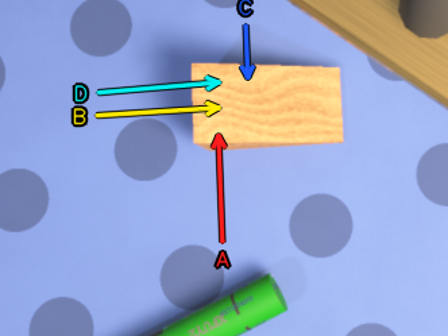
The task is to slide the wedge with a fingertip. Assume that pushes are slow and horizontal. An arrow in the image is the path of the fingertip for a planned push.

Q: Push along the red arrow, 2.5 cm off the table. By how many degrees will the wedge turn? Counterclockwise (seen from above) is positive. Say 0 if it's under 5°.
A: -18
